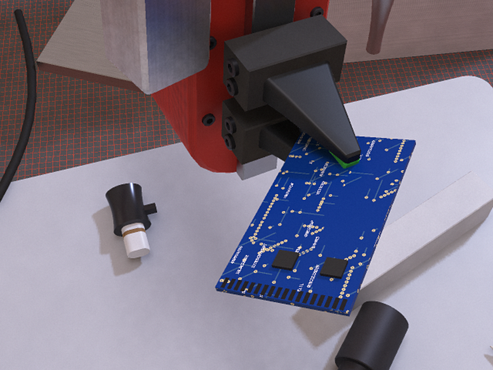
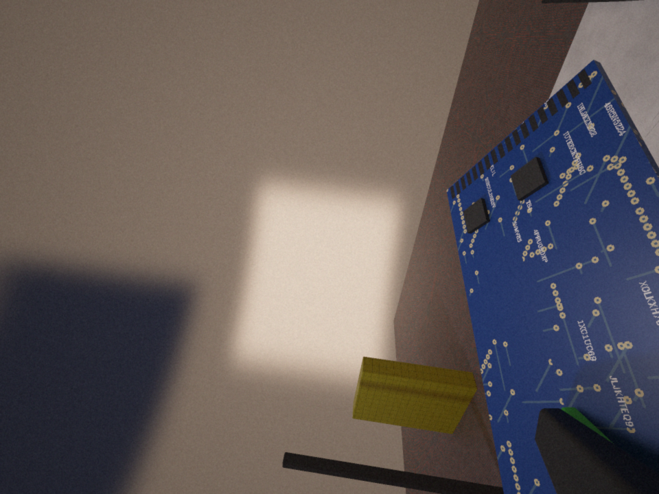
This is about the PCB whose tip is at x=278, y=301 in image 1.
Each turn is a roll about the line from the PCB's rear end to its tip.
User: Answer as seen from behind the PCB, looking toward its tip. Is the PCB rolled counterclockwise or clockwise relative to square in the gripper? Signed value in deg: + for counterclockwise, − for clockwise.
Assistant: -18

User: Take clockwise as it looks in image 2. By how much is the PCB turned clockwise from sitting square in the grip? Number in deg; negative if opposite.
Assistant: 18

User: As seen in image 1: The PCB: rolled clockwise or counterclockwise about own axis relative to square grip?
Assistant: counterclockwise
